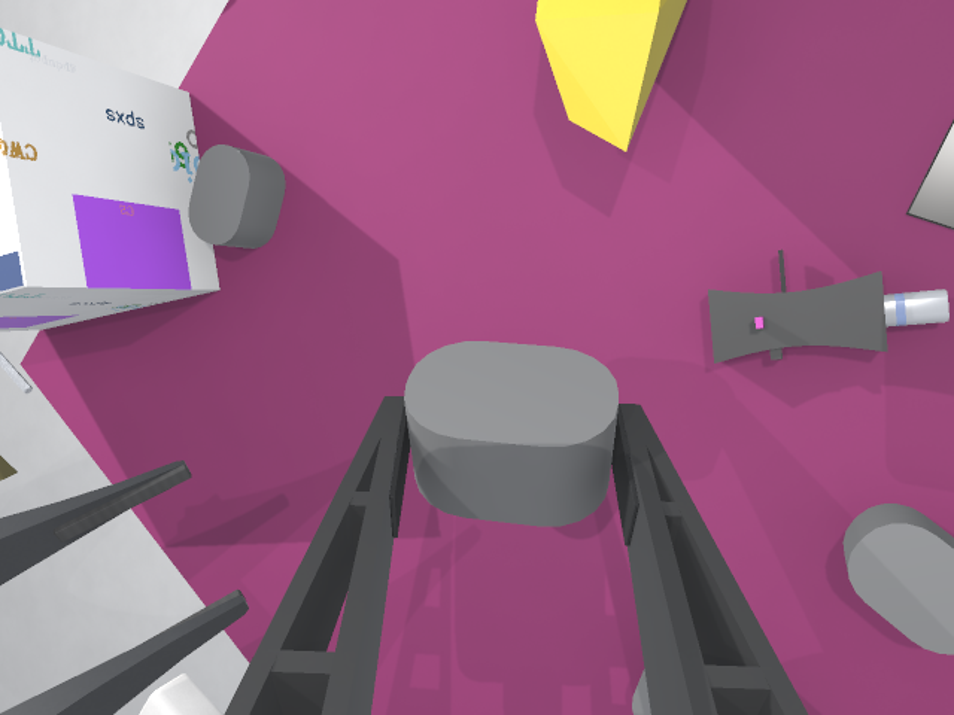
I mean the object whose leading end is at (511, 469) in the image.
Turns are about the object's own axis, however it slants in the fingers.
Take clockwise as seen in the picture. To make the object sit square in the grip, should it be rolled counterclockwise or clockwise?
Counterclockwise

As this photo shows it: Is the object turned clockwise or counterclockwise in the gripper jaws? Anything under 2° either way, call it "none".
Clockwise

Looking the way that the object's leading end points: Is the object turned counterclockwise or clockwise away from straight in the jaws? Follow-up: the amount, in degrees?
Clockwise, 8.2°
